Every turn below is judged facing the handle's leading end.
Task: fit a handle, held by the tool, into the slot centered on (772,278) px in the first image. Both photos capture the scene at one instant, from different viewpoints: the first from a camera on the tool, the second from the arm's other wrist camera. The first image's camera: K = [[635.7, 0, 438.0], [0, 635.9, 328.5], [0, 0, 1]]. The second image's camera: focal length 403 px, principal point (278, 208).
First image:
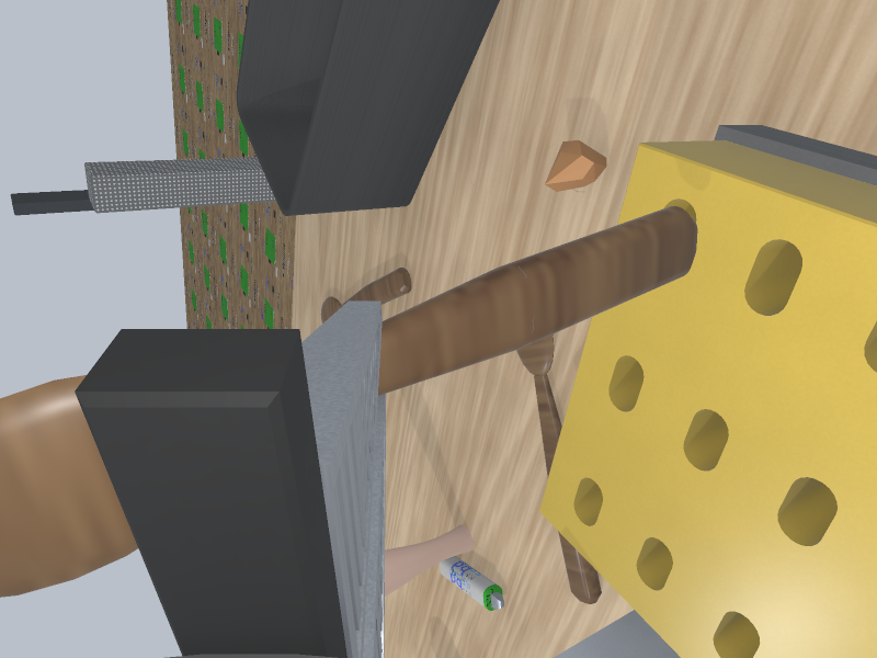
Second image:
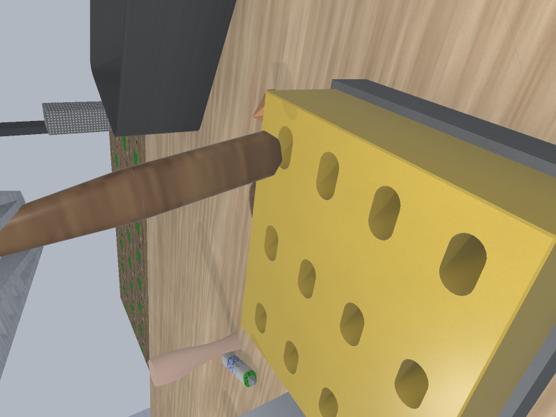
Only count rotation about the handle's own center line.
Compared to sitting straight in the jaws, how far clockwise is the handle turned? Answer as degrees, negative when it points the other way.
+11.4
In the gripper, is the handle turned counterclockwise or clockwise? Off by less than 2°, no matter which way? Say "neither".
Clockwise
